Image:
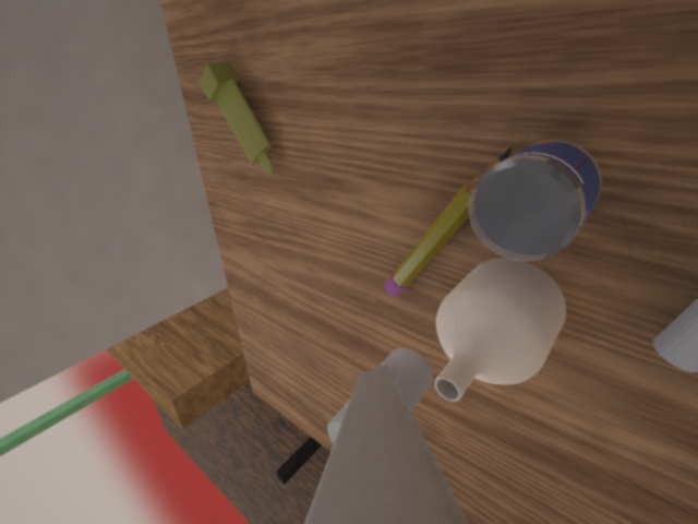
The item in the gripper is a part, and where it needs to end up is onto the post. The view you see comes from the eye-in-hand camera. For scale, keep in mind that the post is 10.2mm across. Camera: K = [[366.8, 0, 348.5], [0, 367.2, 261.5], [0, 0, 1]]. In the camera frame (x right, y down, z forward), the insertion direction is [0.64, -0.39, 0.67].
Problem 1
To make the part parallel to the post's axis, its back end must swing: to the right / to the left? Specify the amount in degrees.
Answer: left, 3°

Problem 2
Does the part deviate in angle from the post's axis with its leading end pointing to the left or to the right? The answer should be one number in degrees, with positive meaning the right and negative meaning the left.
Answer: -3

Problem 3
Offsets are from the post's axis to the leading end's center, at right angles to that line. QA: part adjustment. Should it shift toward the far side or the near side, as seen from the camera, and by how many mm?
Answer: Far side, 13.0 mm

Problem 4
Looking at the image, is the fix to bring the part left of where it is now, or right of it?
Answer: The fix is to bring it right.

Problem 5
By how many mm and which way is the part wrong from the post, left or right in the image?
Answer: 13.0 mm left
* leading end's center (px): (411, 367)
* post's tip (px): (447, 389)
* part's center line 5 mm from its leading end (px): (403, 377)
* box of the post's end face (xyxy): [434, 377, 460, 401]
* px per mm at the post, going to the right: 3.1
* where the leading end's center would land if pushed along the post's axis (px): (432, 344)
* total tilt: 3°
